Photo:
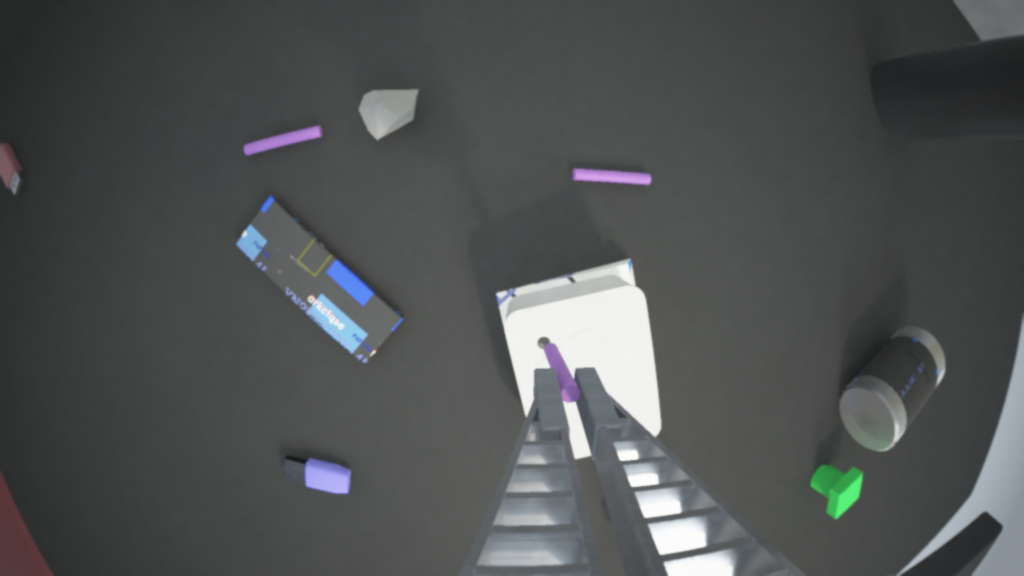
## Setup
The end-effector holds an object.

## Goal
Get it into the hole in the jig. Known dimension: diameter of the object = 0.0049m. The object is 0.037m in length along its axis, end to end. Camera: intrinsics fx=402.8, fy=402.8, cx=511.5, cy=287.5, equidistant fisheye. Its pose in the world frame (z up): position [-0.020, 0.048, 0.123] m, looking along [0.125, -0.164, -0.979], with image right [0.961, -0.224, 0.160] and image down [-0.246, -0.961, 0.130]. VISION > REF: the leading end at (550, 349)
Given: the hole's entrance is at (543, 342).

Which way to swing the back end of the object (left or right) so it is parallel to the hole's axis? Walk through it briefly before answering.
Leading end at (550, 349)
30 mm back along its center line: (565, 383)
If it were straight, that would be at (559, 385)
The difference has a component of 7.0 px right
At about 3.77 px/mm, that's 7.0 / 3.77 = 1.9 mm
Its back end leans asin(1.9 / 30) = 4° that way, so its leading end points left
Final answer: Left

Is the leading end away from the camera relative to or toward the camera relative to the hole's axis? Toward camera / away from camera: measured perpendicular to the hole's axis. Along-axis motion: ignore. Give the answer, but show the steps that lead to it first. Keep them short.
Leading end at (550, 349), hole at (543, 342)
Gap along the axis ≈ 13.0 mm
Pushed straight in, it lands at (548, 338)
Its miss has a component of 3.6 px toward the camera
Scale that way ≈ 2.59 px/mm
Offset = 3.6 / 2.59 = 1.4 mm
Final answer: Toward

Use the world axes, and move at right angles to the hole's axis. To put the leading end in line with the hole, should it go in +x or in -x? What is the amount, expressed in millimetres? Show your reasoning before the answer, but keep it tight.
Move right ≈ -1.9 mm, along [0.98, -0.01, 0.18]
Move away from the camera ≈ 1.4 mm, along [-0.01, -1.00, 0.00]
x: -1.9 × 0.98 + 1.4 × -0.01 = -1.9 mm
Final answer: -x, 1.9 mm

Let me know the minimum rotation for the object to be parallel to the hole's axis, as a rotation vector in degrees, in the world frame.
[0, -4, 0]

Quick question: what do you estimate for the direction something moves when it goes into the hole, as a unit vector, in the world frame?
[0.18, 0.00, -0.98]

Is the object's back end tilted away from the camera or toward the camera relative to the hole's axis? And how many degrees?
0 deg

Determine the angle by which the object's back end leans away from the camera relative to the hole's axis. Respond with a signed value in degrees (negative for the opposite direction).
0
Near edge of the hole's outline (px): (542, 336)
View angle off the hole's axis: 18 deg
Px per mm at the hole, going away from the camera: 2.6
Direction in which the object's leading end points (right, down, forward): [-0.04, -0.16, 0.99]
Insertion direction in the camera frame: [0.02, -0.17, 0.98]
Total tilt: 4 deg
